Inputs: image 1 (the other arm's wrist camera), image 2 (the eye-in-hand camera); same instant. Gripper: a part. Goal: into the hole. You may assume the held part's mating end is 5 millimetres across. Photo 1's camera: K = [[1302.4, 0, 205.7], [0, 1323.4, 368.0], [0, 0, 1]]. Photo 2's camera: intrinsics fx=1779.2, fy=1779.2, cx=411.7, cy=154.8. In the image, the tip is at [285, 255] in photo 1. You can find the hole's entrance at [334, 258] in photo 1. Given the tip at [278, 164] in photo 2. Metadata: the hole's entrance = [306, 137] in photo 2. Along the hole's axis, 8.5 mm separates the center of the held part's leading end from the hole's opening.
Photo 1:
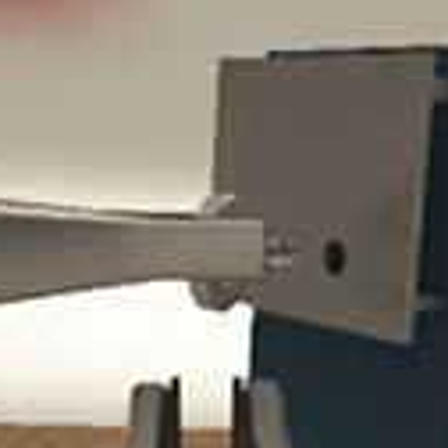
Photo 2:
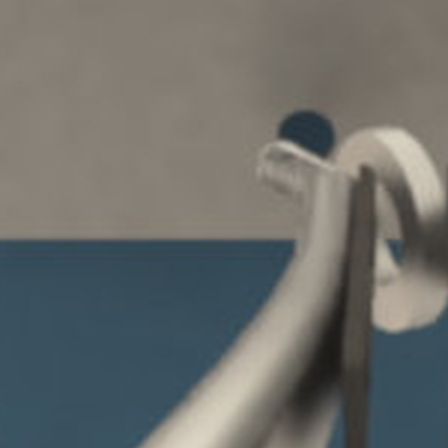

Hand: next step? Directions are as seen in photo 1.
Swing the part's rear end 29.4° to the far side, pivoting on its tip. Move the part 2.1 mm to the near side. Then slide it straight in.
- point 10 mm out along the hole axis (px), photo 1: [286, 258]
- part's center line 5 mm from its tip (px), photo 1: [273, 255]
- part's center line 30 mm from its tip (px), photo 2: [427, 249]
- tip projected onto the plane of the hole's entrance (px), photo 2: [285, 136]
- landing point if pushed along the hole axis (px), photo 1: [326, 255]

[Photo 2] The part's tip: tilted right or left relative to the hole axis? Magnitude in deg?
left, 27.4°

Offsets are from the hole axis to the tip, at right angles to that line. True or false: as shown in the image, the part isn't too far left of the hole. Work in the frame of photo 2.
False

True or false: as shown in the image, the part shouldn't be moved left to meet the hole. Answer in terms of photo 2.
True
